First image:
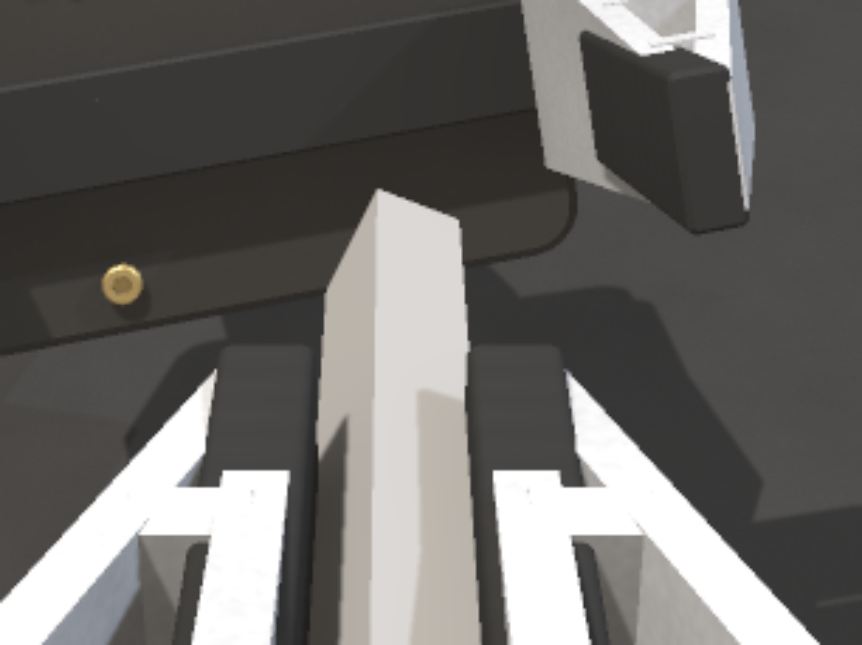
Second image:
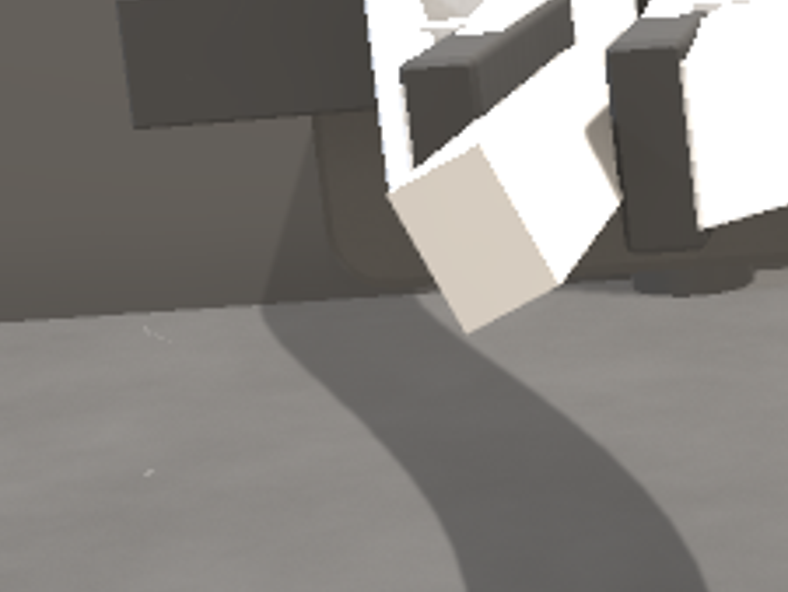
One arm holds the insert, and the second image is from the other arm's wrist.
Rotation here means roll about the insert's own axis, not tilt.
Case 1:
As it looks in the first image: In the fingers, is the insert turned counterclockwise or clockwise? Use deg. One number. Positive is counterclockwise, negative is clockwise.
-24
